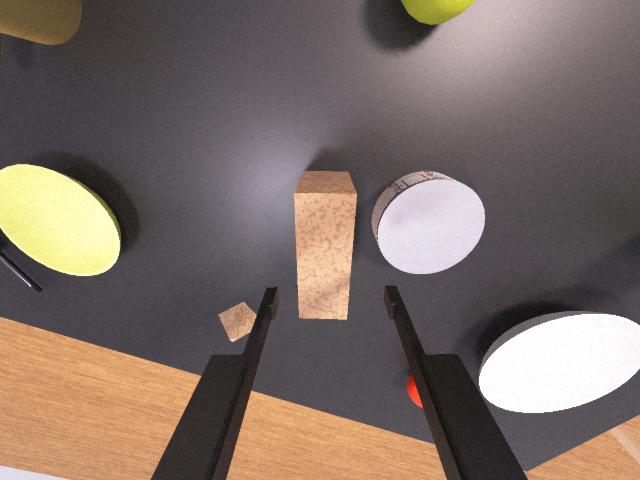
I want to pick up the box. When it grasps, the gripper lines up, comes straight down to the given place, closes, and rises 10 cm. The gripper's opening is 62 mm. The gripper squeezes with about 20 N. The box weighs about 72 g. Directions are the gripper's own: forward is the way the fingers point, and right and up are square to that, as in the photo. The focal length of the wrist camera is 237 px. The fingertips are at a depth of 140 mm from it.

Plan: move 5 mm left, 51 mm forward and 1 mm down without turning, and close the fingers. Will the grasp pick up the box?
Yes

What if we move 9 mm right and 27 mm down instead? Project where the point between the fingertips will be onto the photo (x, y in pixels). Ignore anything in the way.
(345, 326)

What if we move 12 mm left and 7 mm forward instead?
(312, 285)
